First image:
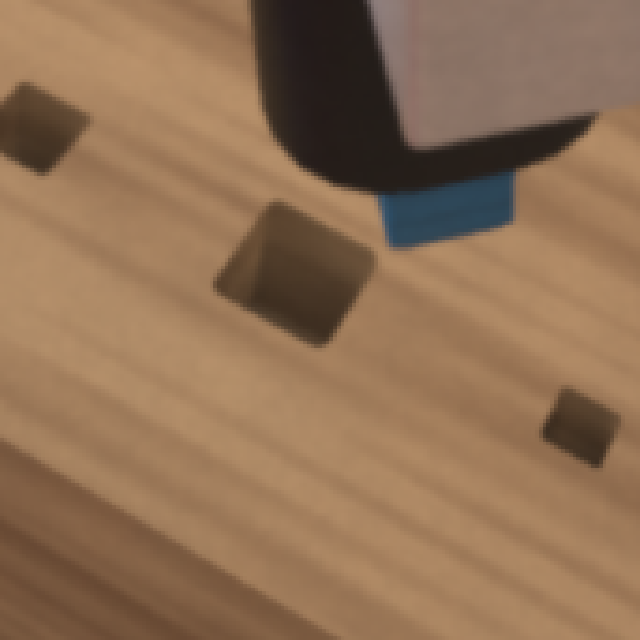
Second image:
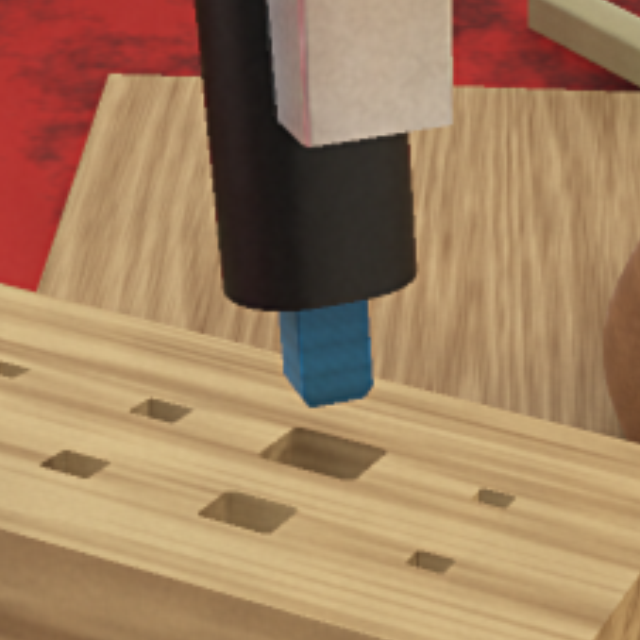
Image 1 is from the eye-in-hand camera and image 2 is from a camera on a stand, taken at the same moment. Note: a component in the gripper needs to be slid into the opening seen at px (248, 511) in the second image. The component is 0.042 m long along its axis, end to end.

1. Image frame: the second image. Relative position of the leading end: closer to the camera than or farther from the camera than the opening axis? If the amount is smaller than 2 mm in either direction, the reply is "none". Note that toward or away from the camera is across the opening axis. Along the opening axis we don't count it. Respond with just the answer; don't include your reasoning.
closer
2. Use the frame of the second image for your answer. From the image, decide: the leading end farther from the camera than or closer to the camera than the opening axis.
closer
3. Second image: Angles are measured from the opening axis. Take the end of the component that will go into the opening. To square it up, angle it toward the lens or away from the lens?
Toward the lens
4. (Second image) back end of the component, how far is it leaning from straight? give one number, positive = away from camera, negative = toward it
-4°
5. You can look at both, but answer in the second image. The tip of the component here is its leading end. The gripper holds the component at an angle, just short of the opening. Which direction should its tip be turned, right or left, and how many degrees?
Left, 11 degrees
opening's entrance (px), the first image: [297, 271]
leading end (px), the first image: [438, 196]
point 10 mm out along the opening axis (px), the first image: [321, 173]
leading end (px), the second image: [329, 392]
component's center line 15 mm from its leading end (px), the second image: [317, 245]
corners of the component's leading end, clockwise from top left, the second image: [292, 387], [348, 376], [366, 397], [309, 408]
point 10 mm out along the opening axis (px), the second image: [259, 419]
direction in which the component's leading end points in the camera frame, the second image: [0.05, 0.92, 0.40]
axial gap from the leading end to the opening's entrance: 15 mm
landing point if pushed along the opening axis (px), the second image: [311, 534]
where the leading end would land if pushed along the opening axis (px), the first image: [392, 345]
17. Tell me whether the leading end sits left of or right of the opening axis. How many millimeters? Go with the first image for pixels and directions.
7 mm right
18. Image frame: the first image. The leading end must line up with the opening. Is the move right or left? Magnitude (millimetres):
7 mm left
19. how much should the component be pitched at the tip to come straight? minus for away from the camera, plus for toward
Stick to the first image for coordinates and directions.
+5°
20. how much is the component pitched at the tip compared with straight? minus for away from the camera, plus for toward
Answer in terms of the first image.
-5°
